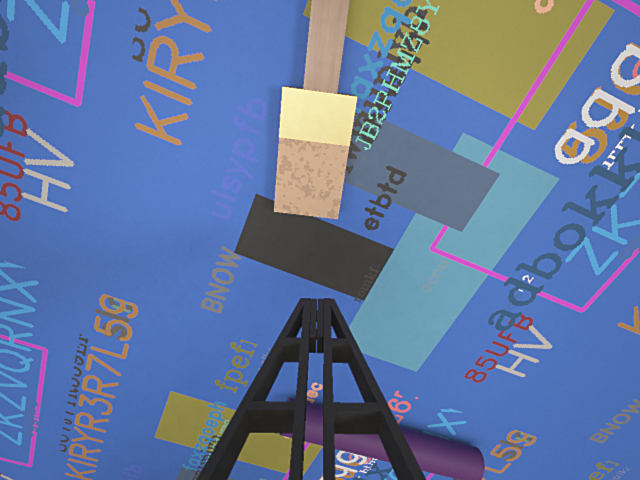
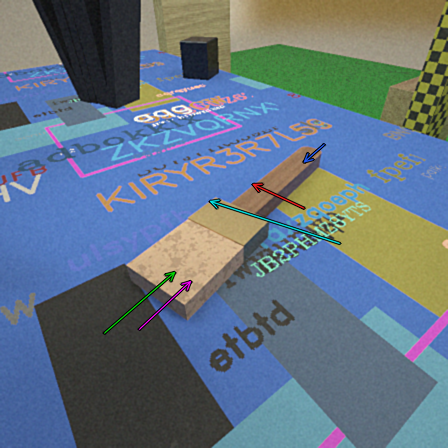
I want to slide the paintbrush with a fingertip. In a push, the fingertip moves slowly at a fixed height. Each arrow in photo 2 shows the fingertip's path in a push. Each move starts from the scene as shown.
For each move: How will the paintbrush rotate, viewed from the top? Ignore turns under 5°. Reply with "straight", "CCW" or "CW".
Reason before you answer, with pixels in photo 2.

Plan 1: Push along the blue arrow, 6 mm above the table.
Center of mass: [241, 216]
Path: [324, 144] to [304, 161]
The line of the push goes through the center of mass.
That leaves almost no lever to turn it.
Answer: straight

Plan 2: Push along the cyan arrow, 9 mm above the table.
Center of mass: [241, 216]
Path: [339, 243] to [210, 201]
Looking along the push, its line passes 1 mm right of the center of mass.
The fingertip meets that side 61° from head-on, so it slides along it, and the force ends up right of the center of mass.
That turns it counterclockwise.
Answer: CCW

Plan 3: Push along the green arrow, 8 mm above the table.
Center of mass: [241, 216]
Path: [104, 333] to [174, 272]
The line of the push goes through the center of mass.
That leaves almost no lever to turn it.
Answer: straight
